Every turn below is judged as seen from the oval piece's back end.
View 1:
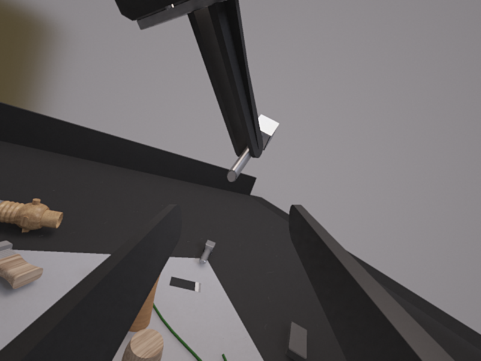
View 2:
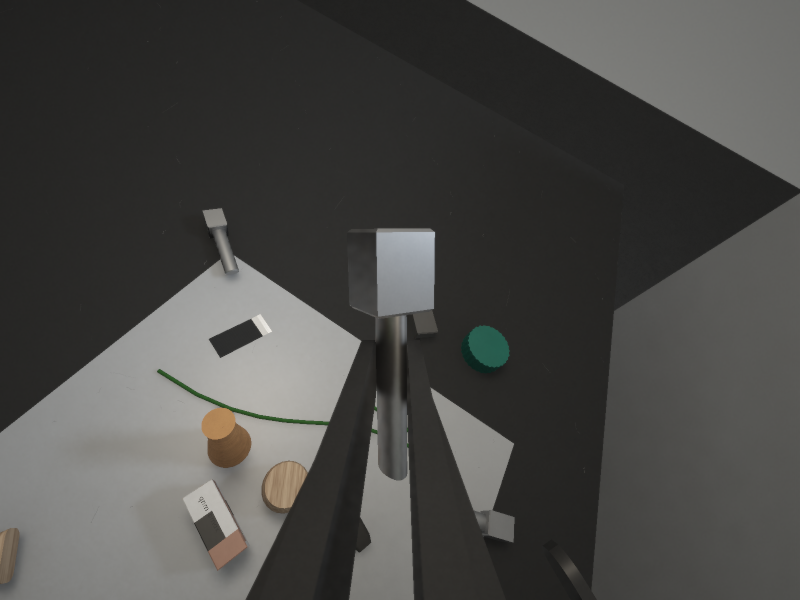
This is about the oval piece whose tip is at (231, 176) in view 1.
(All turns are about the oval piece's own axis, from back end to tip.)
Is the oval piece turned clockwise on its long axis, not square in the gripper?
No
